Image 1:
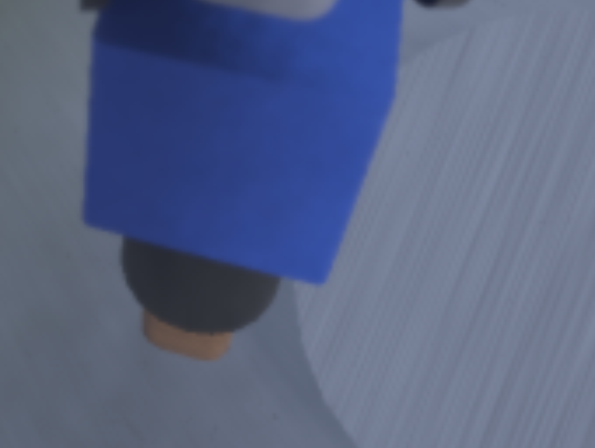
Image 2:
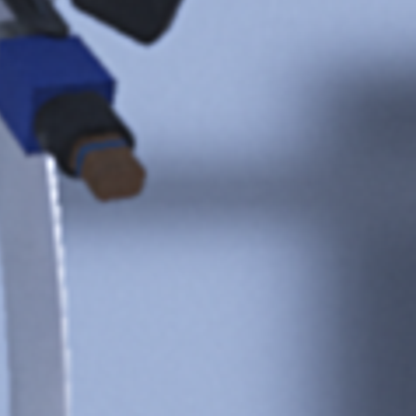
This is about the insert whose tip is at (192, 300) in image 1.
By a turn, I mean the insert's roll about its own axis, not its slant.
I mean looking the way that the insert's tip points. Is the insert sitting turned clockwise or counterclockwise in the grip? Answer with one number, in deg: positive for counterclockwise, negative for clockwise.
-16

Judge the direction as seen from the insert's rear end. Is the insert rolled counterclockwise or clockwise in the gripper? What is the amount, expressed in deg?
16 degrees clockwise

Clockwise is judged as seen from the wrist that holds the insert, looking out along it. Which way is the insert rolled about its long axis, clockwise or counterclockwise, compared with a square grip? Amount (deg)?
16 degrees clockwise

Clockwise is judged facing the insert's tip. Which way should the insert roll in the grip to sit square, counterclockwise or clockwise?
clockwise
